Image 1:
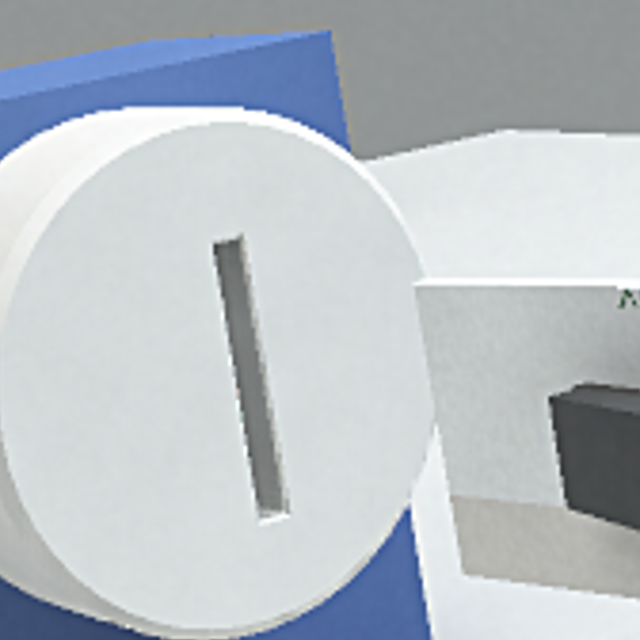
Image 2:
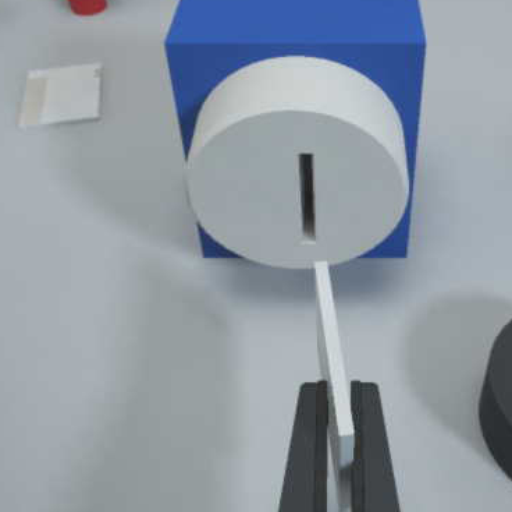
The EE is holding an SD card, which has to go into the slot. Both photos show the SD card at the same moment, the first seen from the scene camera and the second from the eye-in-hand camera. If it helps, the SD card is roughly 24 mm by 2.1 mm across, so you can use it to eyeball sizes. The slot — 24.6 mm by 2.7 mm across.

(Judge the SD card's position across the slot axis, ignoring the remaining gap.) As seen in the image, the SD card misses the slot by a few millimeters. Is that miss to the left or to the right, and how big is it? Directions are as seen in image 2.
To the right, 3.5 mm
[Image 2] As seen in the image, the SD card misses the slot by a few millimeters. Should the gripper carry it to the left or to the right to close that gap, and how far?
To the left, 3.5 mm
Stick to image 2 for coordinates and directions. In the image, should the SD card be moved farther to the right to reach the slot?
No
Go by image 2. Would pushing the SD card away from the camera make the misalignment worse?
Yes
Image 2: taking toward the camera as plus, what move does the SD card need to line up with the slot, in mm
+2.6 mm
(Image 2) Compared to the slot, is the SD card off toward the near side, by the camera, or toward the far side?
Toward the far side, 2.6 mm.
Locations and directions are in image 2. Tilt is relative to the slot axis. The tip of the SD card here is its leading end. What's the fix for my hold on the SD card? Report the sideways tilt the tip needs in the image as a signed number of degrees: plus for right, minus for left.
8°
